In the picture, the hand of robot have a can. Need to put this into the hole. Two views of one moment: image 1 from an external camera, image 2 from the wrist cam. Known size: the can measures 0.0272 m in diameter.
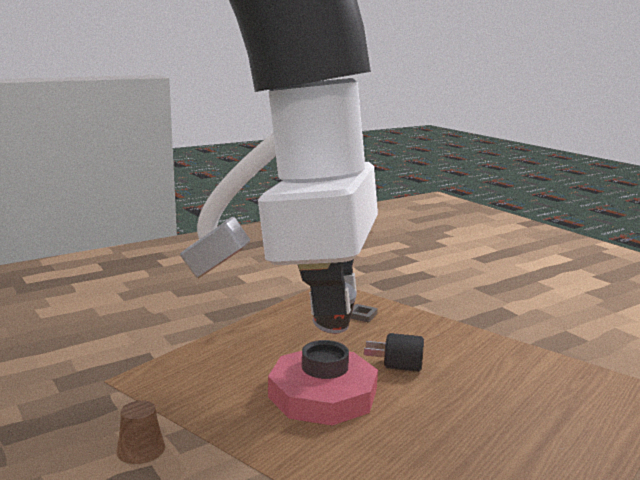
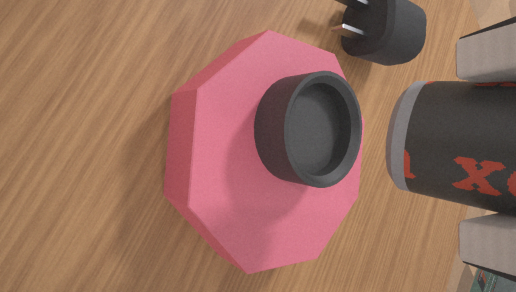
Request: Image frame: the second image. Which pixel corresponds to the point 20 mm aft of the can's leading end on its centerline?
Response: [501, 147]
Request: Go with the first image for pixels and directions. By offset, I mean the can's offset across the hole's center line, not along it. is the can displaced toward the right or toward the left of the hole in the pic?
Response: toward the right
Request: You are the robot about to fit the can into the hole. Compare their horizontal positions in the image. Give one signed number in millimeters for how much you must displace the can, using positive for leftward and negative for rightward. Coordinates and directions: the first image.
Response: +2.9 mm
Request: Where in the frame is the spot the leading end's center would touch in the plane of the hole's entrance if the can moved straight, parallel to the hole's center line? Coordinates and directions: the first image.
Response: [329, 351]
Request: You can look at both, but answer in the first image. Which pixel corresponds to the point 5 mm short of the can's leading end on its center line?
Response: [331, 319]
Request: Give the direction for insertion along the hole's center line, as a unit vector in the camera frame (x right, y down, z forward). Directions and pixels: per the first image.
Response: [-0.02, 0.95, 0.31]
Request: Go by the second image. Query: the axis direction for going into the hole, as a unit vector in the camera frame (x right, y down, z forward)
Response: [-0.60, -0.06, 0.80]
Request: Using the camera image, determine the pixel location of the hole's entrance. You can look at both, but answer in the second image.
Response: [327, 130]
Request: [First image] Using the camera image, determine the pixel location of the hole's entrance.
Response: [325, 350]
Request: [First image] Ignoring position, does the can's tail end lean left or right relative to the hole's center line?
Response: Right
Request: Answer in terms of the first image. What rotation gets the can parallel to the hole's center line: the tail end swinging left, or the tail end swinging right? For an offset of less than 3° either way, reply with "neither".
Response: Left
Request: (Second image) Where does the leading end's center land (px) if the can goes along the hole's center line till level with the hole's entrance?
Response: [333, 133]
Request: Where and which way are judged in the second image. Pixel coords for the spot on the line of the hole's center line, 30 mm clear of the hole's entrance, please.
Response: [430, 132]
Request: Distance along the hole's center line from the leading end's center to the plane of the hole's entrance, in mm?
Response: 22.2 mm
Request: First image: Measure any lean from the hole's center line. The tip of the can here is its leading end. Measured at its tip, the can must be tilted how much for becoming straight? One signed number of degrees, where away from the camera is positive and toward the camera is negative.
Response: -7°
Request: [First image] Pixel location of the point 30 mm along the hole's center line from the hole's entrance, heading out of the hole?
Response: [326, 314]
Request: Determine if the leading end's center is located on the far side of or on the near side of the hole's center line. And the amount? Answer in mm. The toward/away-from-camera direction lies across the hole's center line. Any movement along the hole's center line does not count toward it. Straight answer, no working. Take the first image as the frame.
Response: Near side, 1.3 mm
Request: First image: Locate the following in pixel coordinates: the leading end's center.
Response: [330, 324]
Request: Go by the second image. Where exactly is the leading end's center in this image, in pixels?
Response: [403, 135]
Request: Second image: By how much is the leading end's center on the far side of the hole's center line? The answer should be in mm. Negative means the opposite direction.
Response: +3.1
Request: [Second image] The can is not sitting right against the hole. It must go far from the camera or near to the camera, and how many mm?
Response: Near to the camera, by 3.1 mm.
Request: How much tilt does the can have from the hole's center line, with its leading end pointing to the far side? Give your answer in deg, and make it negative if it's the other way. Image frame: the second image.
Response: -10
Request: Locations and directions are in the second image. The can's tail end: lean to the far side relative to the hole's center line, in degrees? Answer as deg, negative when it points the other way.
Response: +10
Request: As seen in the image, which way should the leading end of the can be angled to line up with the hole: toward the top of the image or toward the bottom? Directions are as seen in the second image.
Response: bottom
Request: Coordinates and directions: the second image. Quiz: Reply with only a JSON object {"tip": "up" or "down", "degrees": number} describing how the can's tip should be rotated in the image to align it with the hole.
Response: {"tip": "down", "degrees": 5}
